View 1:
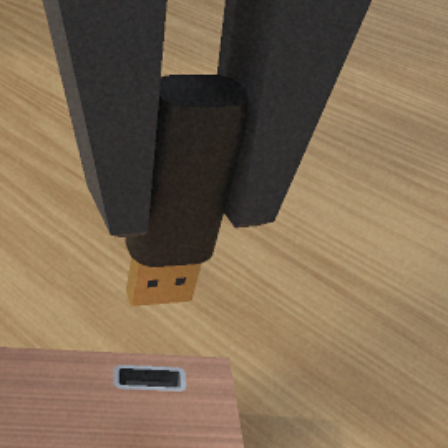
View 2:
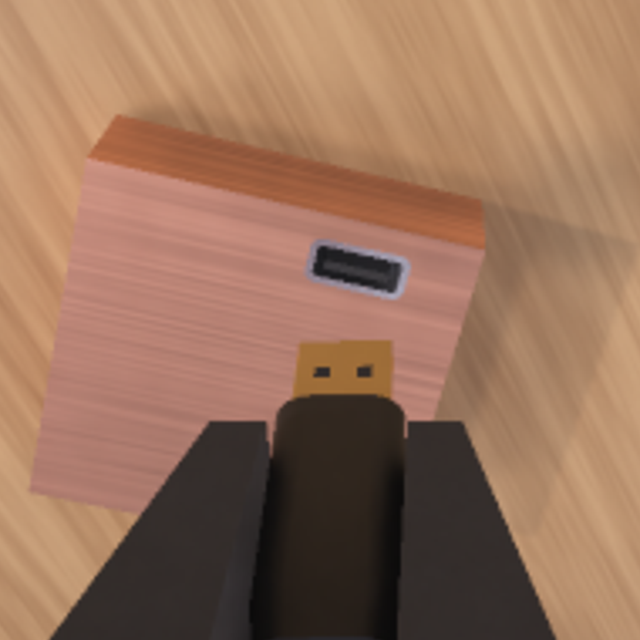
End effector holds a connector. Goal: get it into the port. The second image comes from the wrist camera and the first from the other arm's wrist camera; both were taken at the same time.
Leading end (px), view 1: [158, 296]
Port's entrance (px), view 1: [149, 378]
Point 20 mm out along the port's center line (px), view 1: [158, 298]
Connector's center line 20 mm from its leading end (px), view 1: [176, 211]
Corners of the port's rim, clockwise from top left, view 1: [119, 368], [179, 371], [181, 387], [118, 385]
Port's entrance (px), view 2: [357, 269]
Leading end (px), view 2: [346, 352]
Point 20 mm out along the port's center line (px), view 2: [347, 348]
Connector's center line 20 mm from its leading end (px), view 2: [337, 477]
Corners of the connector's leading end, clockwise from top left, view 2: [298, 340], [393, 339], [393, 365], [300, 366]
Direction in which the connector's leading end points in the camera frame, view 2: [-0.03, -0.48, 0.88]
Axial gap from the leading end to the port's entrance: 20.7 mm
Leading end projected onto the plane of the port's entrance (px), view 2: [357, 270]
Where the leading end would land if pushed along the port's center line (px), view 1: [149, 378]

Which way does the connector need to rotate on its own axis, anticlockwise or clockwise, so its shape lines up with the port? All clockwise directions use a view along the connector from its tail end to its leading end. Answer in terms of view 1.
Clockwise

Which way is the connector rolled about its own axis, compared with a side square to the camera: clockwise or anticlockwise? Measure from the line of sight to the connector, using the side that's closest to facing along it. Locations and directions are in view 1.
Anticlockwise

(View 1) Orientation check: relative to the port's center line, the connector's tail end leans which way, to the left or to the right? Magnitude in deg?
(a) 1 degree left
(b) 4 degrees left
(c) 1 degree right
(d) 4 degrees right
d

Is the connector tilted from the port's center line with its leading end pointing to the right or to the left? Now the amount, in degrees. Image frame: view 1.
4 degrees left

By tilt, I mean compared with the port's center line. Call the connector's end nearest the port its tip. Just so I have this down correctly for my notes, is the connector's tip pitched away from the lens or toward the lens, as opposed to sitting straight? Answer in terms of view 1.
Away
